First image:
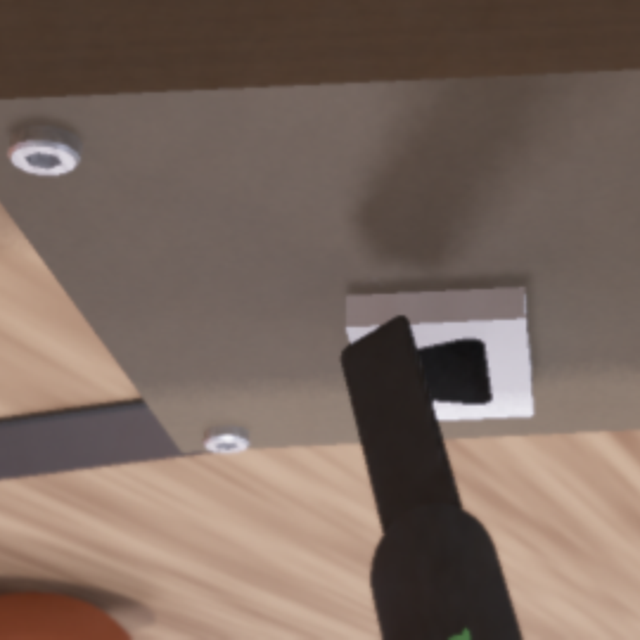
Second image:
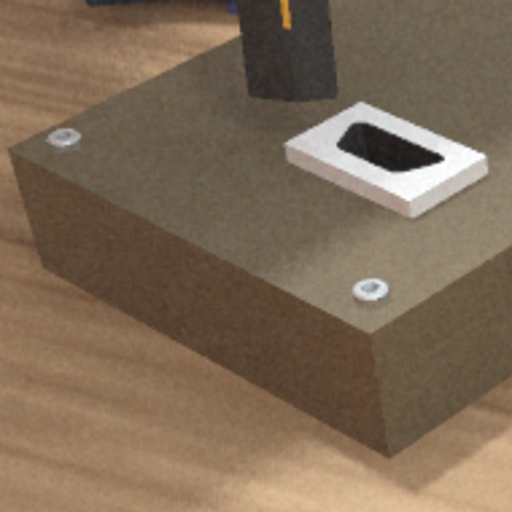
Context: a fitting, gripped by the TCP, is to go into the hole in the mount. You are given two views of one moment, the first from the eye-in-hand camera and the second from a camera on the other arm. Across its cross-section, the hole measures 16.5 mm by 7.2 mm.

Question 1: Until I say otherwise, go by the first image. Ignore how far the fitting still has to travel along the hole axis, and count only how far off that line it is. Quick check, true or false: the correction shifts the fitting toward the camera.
False
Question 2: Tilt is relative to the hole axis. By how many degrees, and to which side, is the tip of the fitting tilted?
13.5° to the left
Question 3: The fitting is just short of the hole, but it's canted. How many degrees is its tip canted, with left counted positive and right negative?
+13.5°
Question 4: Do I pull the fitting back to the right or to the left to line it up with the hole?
right
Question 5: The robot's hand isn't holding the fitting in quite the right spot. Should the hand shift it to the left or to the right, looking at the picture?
It should shift it to the right.
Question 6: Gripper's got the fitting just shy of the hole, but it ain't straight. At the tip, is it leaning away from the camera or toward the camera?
Away
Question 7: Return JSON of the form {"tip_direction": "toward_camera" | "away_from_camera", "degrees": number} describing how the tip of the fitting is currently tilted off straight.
{"tip_direction": "away_from_camera", "degrees": 15.0}
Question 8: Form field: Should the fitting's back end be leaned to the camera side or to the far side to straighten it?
The back end should be leaned 15.0° to the far side.
